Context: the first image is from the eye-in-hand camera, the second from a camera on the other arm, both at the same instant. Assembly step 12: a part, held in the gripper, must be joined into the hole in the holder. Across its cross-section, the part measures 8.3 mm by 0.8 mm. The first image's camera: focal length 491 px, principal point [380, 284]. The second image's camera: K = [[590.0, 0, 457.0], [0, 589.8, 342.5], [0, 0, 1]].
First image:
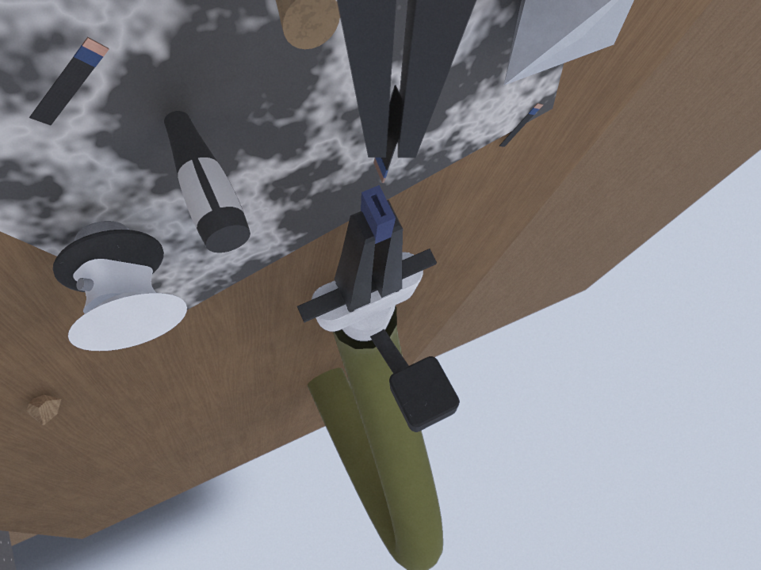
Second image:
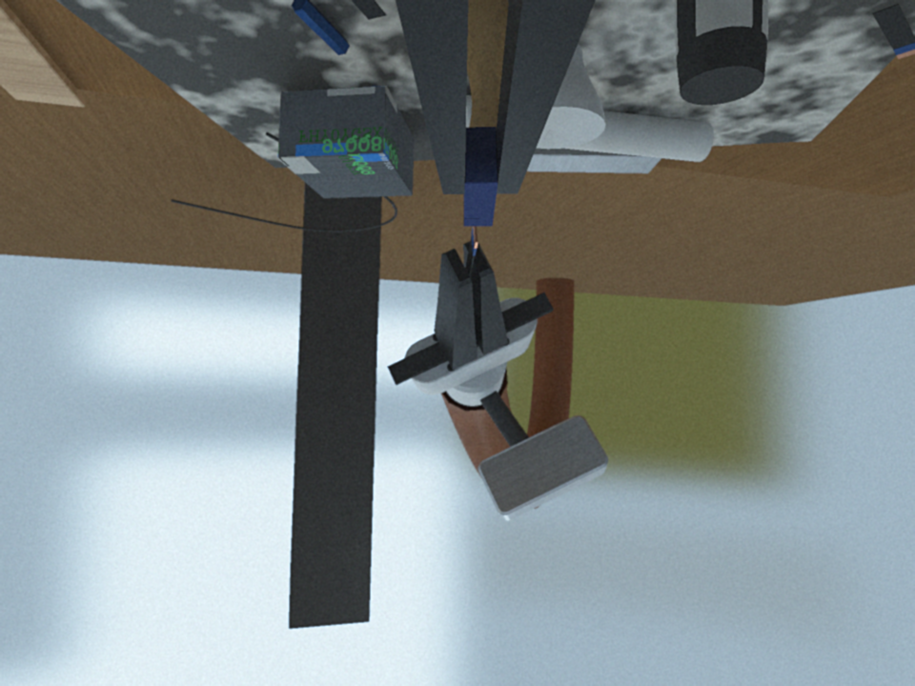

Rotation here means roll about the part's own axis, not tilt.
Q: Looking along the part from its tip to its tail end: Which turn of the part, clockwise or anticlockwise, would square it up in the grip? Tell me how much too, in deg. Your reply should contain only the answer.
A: anticlockwise, 22 degrees
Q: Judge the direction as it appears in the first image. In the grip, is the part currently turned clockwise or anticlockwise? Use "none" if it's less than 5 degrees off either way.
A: anticlockwise
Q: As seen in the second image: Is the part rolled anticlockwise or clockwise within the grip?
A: clockwise
